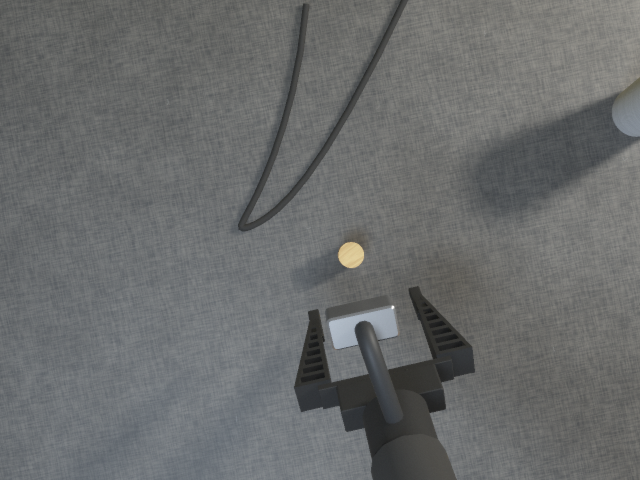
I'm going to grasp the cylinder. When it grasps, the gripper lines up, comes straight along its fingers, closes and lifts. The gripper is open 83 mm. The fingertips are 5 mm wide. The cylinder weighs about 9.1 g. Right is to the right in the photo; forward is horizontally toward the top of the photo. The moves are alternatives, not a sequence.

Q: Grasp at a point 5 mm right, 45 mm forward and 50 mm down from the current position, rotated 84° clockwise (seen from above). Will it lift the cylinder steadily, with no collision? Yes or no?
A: No

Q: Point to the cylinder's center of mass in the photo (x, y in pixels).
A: [350, 254]

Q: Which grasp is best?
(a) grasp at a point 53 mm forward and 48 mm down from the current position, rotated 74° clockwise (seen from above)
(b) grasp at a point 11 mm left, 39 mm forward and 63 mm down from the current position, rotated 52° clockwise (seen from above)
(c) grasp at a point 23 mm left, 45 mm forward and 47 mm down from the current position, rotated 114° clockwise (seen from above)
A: (b)

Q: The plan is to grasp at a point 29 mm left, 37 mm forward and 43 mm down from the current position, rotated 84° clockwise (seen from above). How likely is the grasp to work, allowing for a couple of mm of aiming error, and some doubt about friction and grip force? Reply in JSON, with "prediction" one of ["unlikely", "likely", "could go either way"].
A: {"prediction": "unlikely"}

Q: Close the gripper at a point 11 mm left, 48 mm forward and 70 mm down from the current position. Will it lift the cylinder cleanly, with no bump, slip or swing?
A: Yes.

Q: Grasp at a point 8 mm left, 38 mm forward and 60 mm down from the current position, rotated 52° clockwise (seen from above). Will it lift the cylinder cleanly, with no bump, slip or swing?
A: Yes

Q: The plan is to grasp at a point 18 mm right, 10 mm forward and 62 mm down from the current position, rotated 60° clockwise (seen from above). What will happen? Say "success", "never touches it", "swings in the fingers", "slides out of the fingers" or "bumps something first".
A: bumps something first

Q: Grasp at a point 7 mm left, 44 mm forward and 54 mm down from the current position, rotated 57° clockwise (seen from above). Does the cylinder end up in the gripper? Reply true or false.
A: true

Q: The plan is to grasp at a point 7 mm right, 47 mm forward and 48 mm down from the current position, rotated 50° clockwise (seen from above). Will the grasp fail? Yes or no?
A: Yes
